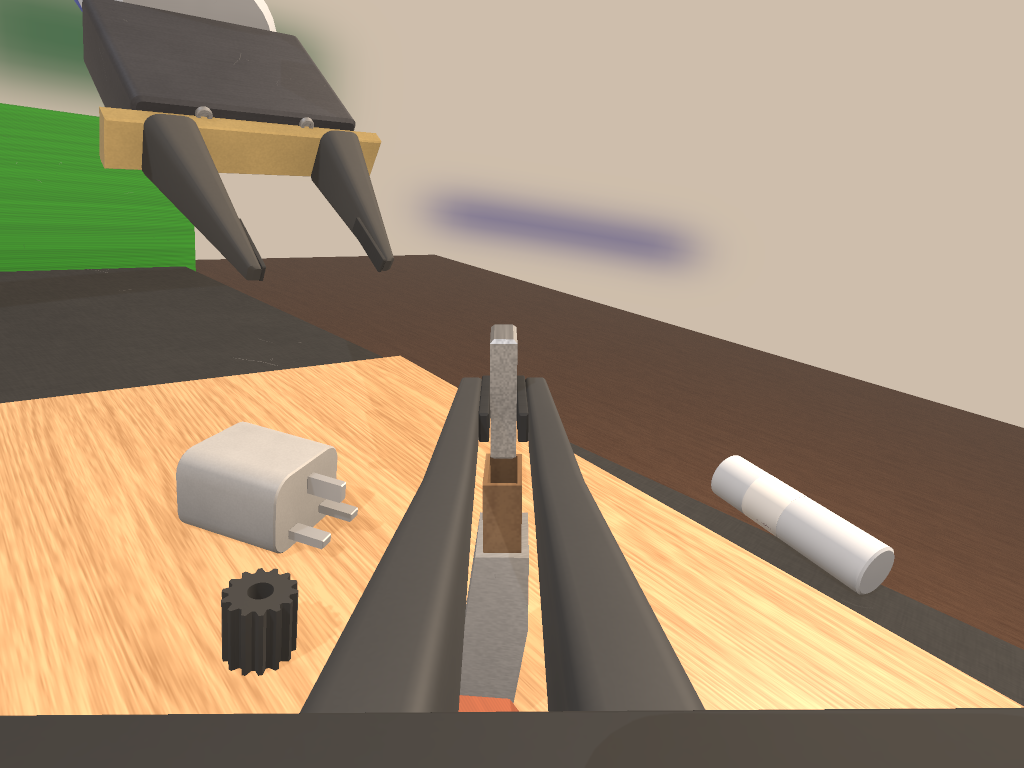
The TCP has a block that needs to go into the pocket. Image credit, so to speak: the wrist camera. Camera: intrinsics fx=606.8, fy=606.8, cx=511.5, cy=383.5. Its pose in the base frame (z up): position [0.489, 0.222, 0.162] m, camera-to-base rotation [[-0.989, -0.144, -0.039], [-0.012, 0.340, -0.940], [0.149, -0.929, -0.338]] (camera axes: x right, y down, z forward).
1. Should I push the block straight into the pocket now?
Yes. It's lined up and straight, so push it straight in.
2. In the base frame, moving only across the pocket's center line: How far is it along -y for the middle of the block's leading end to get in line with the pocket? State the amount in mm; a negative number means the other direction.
-0.3
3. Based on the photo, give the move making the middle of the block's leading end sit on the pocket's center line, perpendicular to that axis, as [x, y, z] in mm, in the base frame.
[0.0, 0.3, 0.0]
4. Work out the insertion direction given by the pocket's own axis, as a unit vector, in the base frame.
[-0.14, 0.00, -0.99]
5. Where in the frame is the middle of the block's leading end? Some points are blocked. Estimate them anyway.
(503, 447)
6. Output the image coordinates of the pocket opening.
(503, 468)
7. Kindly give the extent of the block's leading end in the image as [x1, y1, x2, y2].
[494, 436, 512, 458]
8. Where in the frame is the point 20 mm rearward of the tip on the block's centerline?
(503, 379)
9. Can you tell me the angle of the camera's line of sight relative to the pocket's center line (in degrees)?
62 degrees
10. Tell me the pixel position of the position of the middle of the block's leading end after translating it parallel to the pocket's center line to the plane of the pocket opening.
(503, 468)
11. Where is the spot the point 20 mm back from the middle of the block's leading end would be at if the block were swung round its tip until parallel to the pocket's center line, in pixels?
(503, 378)
